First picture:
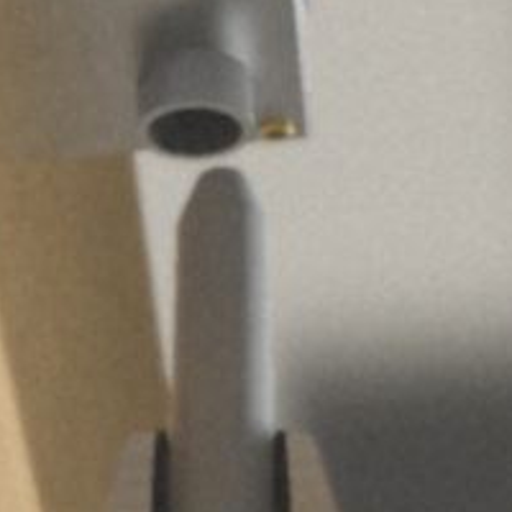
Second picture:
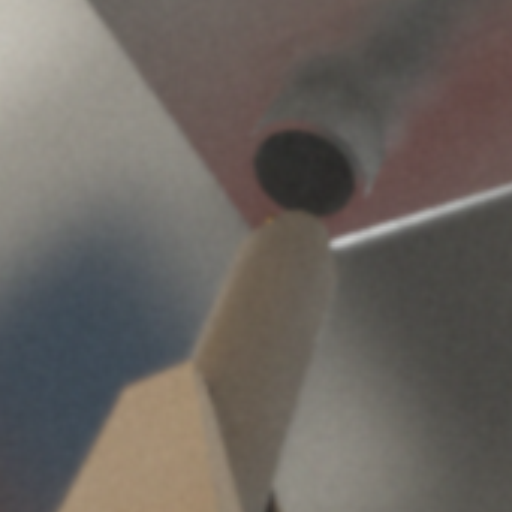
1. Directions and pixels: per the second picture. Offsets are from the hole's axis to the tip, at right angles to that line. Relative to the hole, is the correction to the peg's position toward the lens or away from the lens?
Toward the lens

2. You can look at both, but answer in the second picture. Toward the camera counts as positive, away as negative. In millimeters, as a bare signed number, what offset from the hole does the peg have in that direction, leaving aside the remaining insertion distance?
-2.1

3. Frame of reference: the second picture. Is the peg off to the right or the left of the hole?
It's off to the right.

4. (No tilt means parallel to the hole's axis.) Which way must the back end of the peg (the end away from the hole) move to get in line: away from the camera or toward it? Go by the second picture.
Away from the camera

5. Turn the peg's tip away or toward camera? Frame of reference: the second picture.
toward

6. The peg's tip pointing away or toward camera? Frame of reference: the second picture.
away

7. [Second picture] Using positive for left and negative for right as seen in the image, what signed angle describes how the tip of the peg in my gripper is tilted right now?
4°

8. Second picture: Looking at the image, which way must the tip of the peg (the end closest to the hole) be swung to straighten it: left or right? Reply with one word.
right

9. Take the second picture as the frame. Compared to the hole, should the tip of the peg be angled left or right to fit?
Right.
